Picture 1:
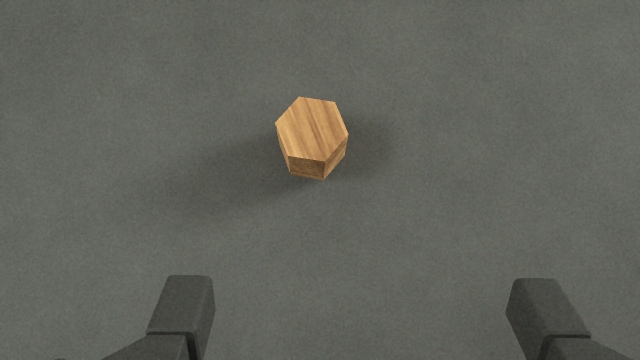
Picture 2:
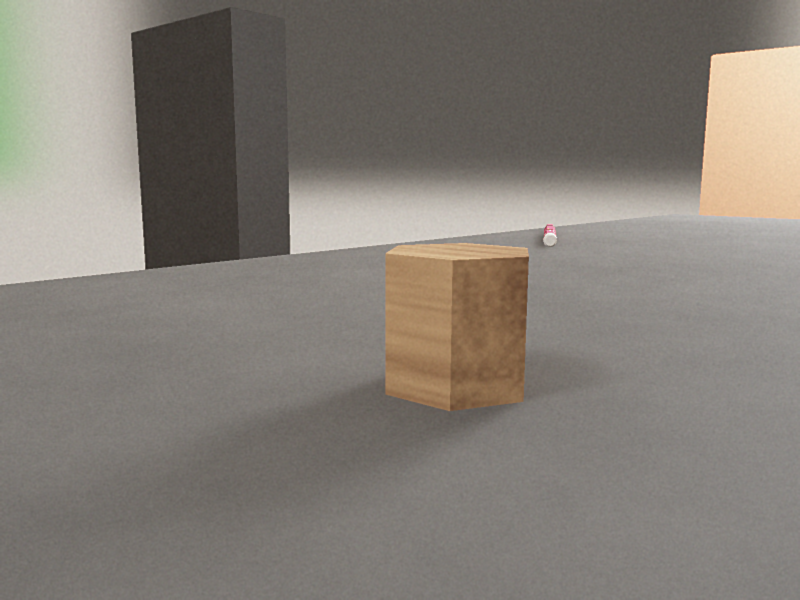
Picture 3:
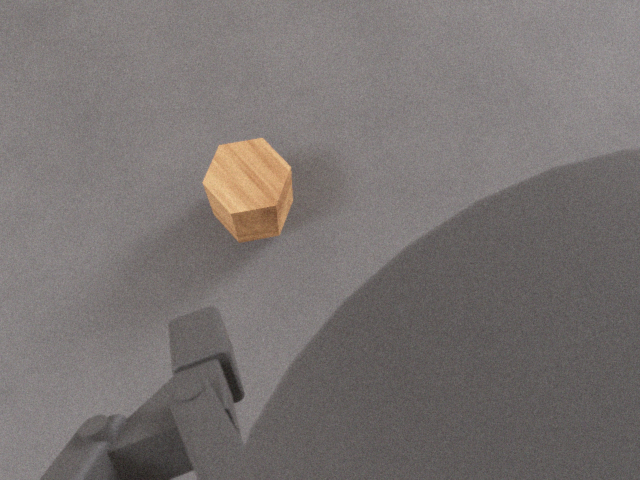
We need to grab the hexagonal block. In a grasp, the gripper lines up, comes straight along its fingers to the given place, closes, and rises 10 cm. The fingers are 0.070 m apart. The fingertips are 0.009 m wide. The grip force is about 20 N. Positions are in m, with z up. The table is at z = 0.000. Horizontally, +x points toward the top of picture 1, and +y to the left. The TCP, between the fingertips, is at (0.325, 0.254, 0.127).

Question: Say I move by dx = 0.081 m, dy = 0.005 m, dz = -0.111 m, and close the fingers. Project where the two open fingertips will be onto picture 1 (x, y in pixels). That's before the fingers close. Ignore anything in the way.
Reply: (257, 137) and (397, 139)

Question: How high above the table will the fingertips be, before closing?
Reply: 0.016 m

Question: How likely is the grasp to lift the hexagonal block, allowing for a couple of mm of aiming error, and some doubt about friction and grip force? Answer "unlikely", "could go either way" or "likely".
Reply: likely

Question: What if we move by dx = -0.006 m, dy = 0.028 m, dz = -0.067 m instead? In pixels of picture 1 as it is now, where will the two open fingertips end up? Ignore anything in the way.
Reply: (172, 319) and (363, 321)

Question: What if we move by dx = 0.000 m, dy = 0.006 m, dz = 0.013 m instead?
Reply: (172, 291) and (502, 294)

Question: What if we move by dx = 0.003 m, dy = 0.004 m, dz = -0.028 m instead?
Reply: (219, 287) and (455, 289)

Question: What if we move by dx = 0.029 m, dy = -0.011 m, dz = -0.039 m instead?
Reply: (277, 209) and (488, 212)

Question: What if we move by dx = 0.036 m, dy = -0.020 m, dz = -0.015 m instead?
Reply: (300, 168) and (543, 171)

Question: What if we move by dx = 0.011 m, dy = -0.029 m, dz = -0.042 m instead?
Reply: (331, 265) and (544, 267)
